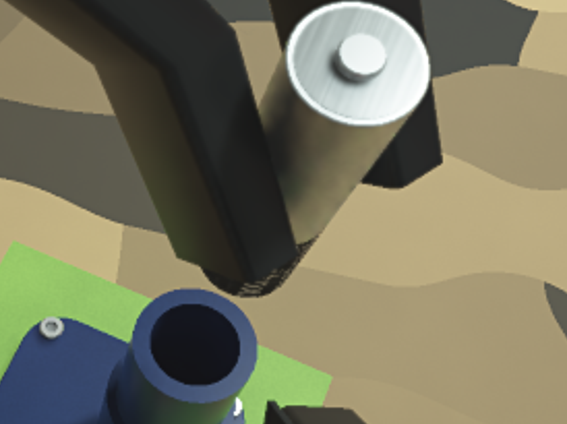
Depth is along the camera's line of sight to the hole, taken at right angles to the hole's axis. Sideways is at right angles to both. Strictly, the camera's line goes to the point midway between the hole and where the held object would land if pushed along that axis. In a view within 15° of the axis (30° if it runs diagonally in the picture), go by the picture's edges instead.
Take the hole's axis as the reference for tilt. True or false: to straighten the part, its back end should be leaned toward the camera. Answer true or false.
false
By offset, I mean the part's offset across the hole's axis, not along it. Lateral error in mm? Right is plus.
1.3 mm
